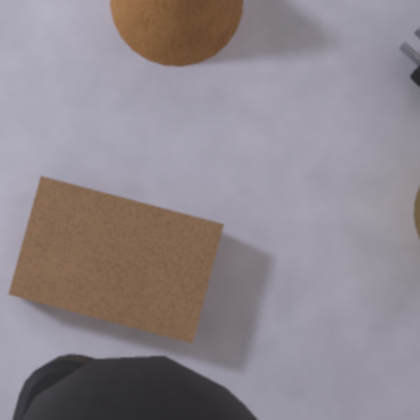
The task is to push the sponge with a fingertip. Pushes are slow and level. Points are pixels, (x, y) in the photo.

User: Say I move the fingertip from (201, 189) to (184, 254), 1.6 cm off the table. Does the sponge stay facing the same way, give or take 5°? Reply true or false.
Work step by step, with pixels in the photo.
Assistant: In the photo, it goes mostly down.
The center of mass is at (116, 261).
The push's line passes right of the center of mass.
Pushing down, right of the center of mass, turns it clockwise.
Answer: false
